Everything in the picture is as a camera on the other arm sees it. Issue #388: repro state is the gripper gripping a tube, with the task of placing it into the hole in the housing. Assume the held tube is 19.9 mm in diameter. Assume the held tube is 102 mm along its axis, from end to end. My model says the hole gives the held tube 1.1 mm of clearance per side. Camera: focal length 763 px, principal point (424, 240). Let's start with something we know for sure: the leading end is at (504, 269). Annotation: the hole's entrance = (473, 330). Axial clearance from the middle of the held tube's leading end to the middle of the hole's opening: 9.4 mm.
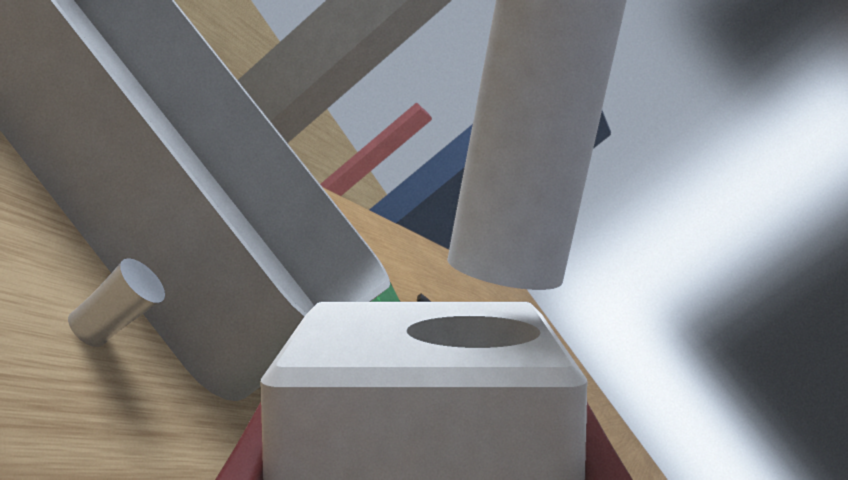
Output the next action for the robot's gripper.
Swing the tube's tail end 10° left and 6° to the far side, pivoting on its leading end. Move the tube 5.2 mm left and 5.2 mm to the near side. Then push it straight in.
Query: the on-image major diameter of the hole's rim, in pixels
134
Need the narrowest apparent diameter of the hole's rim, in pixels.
32
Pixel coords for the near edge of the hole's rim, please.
(471, 347)
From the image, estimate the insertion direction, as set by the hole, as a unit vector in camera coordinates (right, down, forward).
[0.00, 0.99, 0.12]
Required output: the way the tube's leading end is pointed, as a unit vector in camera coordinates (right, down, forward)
[-0.17, 0.96, 0.24]
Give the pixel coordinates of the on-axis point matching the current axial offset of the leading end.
(473, 274)
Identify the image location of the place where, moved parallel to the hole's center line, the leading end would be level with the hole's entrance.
(504, 323)
